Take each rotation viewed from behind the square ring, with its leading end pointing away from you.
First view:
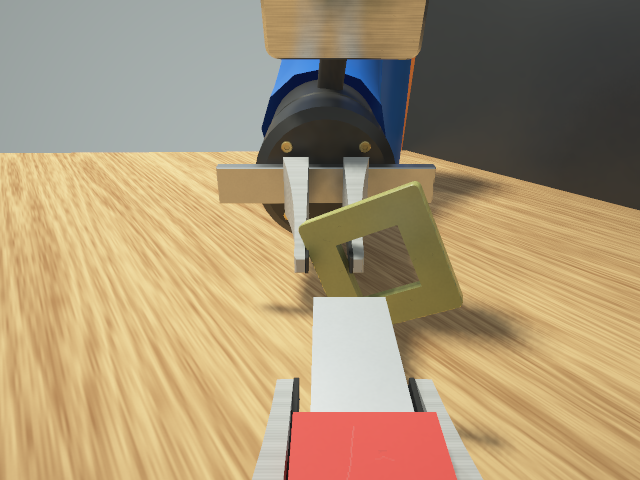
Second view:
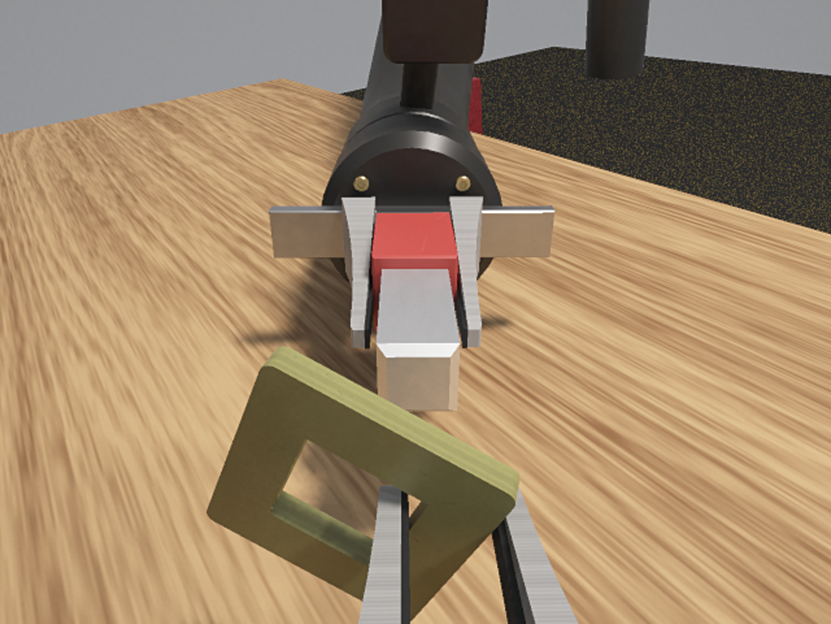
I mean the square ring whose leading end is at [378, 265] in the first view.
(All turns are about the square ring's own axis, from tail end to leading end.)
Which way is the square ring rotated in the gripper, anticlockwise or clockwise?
clockwise
